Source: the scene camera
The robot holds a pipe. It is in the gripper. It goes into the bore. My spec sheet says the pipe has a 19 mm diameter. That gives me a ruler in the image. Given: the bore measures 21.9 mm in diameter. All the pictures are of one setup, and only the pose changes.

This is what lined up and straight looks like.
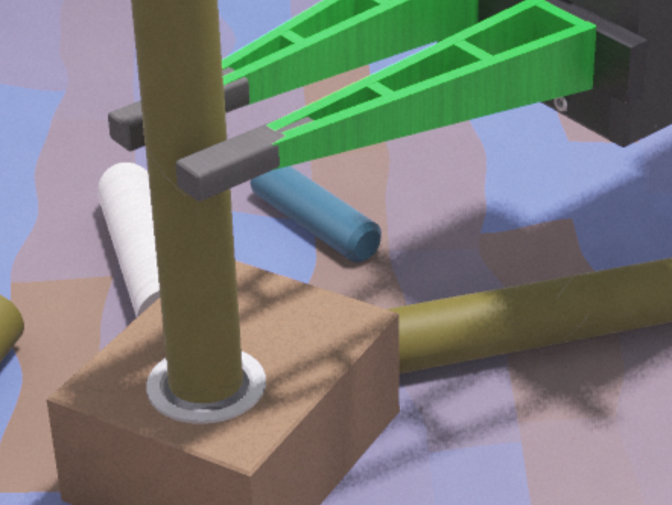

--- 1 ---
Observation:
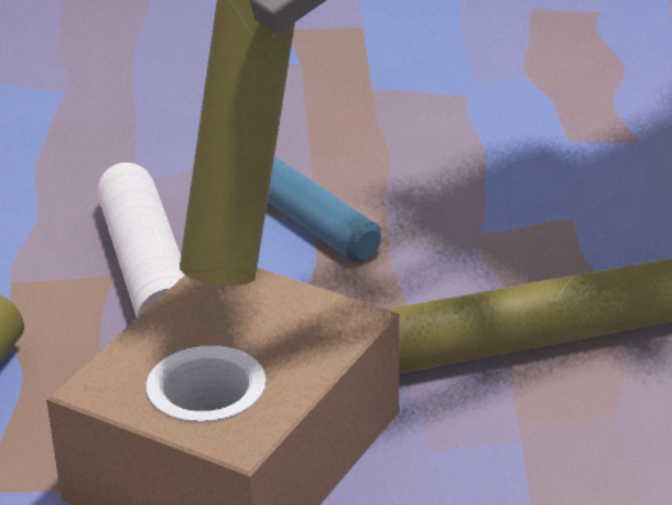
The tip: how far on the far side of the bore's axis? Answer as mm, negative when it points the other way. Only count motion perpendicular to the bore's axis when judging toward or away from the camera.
3.6
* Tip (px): (217, 272)
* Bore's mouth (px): (206, 382)
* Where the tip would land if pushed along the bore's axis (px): (224, 371)
